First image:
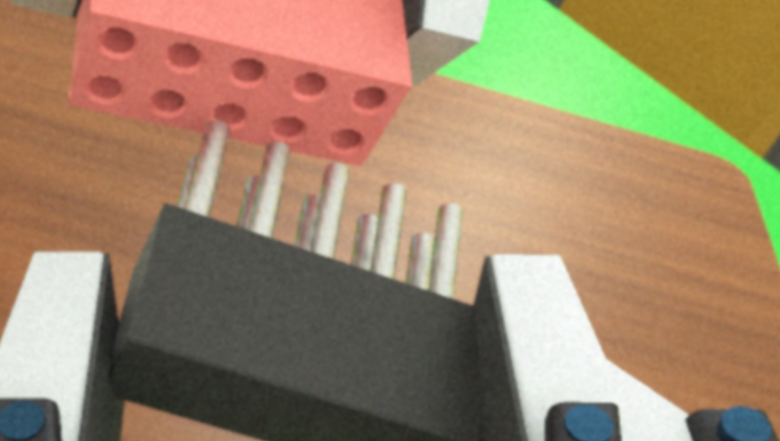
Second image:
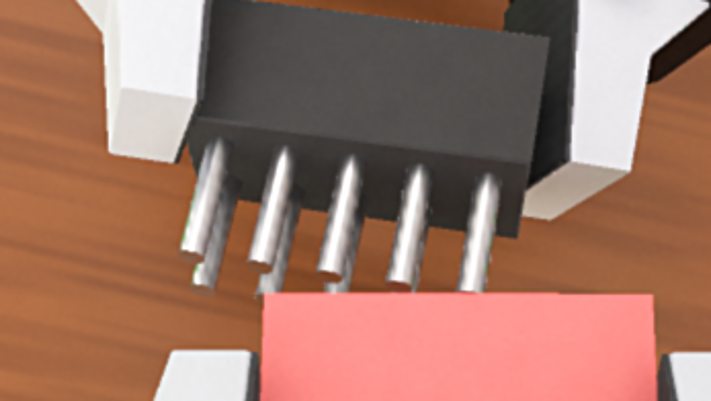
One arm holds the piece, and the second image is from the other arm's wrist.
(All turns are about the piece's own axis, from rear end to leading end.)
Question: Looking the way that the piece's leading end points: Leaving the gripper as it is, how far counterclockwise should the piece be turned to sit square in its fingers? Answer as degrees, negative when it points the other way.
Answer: 18
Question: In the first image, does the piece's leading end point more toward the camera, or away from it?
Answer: Away
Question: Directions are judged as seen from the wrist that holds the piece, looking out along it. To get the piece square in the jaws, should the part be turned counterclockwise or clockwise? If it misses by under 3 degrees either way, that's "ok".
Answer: Counterclockwise
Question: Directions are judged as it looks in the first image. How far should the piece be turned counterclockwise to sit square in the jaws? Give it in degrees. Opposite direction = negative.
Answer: 18
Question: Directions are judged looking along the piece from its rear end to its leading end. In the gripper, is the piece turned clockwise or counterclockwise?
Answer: Clockwise
